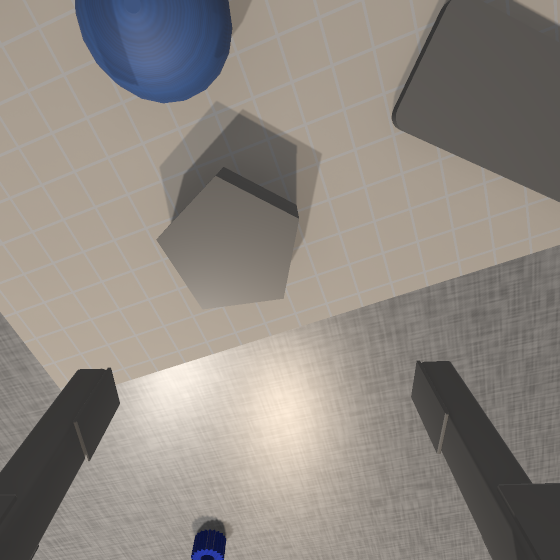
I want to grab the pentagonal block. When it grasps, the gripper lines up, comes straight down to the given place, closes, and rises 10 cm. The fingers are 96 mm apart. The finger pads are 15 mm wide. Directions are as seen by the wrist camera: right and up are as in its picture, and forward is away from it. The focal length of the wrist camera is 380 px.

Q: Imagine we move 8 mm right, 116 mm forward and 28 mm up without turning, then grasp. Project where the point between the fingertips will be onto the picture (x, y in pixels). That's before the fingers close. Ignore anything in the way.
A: (284, 288)

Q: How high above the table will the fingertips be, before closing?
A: 17 mm

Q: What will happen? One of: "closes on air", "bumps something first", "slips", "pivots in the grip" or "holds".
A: bumps something first

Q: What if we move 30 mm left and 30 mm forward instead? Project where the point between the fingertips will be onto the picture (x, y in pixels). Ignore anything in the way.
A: (192, 362)

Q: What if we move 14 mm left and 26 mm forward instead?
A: (232, 364)

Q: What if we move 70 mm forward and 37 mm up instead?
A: (270, 271)

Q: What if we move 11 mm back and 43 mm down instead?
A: (263, 538)

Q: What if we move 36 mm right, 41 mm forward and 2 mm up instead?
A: (351, 351)

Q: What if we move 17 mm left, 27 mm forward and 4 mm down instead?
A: (224, 373)

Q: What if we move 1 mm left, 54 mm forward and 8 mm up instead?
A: (267, 333)
